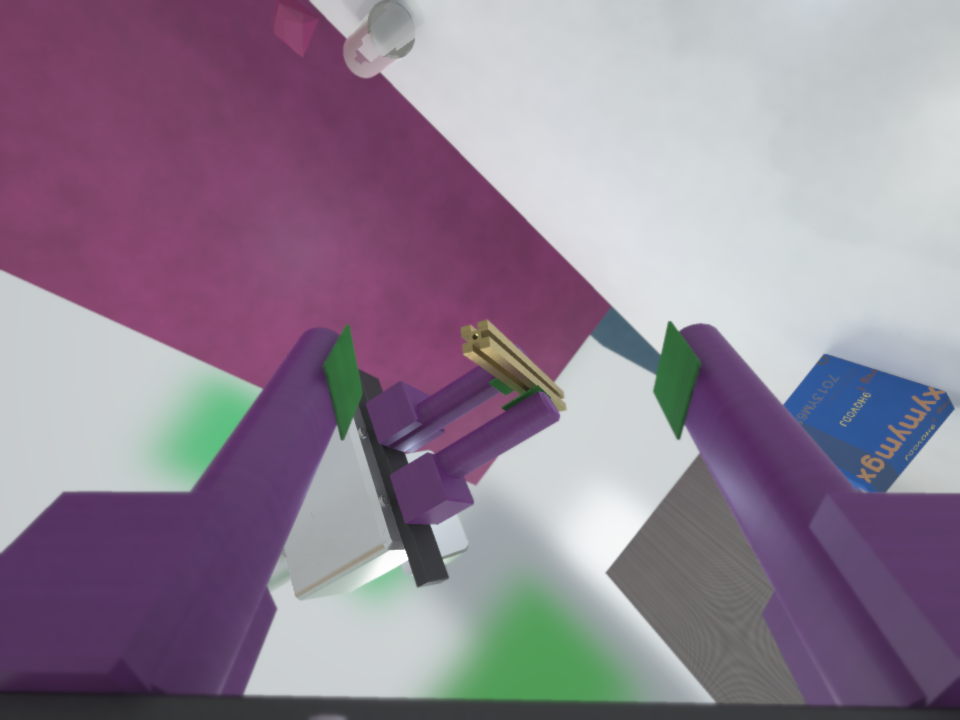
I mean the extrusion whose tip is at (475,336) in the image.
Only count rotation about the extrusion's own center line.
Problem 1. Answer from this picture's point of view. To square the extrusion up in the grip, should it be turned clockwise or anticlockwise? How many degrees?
anticlockwise, 19.5 deg
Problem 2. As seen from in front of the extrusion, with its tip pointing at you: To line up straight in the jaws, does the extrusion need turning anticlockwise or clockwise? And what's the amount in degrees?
anticlockwise, 19.5 deg
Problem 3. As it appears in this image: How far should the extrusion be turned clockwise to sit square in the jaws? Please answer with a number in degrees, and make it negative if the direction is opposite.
-19.5
